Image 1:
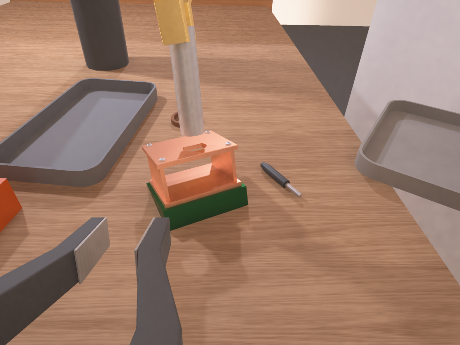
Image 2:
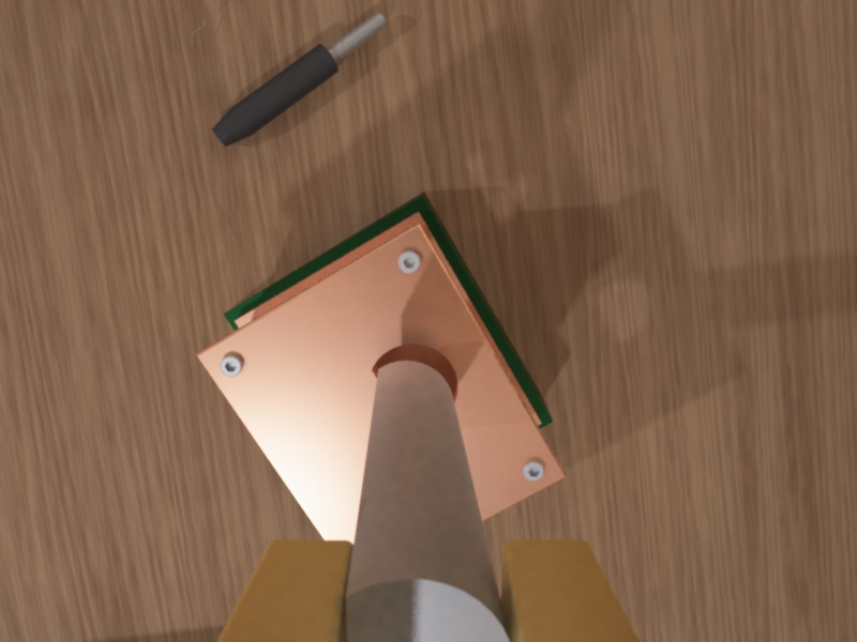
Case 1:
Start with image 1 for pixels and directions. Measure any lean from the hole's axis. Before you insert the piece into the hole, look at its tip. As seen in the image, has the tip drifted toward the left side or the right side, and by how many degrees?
The left side, 2 degrees

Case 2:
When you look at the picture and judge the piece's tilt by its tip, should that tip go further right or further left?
The tip should go further right.

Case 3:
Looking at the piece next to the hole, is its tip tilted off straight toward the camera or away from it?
Its tip is tilted off away from the camera.

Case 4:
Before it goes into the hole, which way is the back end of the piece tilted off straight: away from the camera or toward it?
The back end is tilted 2° toward the camera.

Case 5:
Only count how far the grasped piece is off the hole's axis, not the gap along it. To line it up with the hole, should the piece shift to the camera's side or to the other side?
the camera's side
